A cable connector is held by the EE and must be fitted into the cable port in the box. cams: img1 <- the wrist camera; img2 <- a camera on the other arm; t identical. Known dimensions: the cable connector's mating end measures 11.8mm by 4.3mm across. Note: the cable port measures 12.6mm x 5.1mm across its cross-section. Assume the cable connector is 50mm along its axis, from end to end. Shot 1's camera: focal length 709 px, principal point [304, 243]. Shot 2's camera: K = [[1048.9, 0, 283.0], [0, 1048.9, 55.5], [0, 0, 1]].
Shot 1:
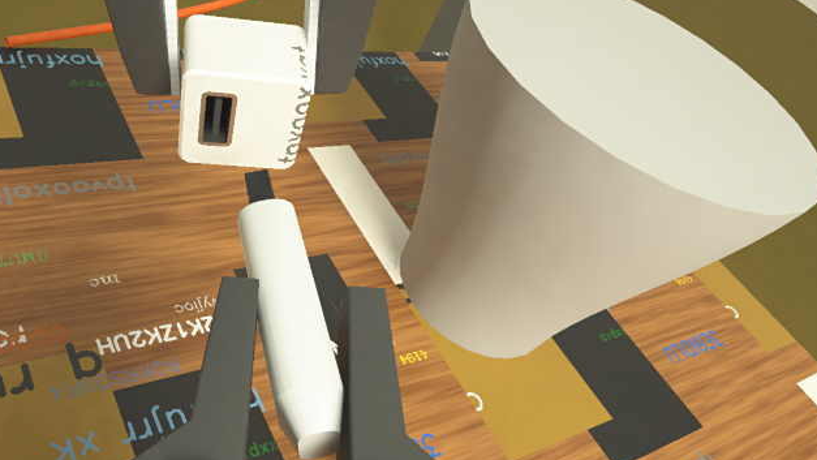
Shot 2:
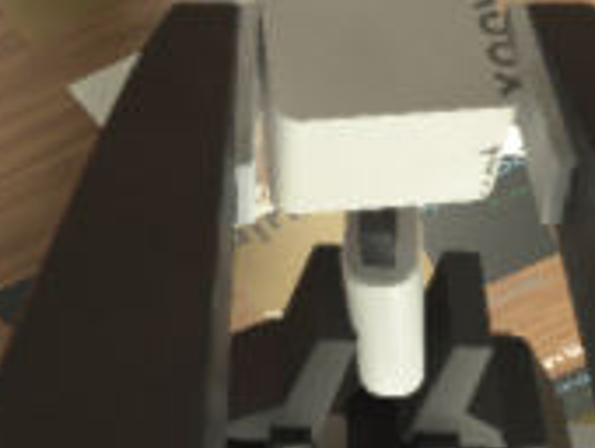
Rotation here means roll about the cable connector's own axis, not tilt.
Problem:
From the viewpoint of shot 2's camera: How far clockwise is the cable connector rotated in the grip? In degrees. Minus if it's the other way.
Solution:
7
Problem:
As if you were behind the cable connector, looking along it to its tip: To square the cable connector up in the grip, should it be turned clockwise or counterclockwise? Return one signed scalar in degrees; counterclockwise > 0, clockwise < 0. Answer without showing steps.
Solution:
-7
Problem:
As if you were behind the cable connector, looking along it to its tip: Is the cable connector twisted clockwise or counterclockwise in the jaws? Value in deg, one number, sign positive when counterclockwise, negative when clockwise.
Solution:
7
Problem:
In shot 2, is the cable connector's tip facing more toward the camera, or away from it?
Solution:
toward
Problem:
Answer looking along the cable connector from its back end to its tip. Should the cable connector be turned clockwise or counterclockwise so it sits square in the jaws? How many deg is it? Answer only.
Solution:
clockwise, 7 degrees
